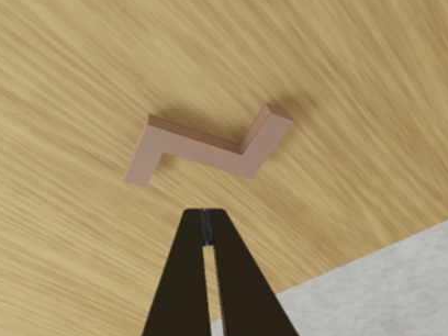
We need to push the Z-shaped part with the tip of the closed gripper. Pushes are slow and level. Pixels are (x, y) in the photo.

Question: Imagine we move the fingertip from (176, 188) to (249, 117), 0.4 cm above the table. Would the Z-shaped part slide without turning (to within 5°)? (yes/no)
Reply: no
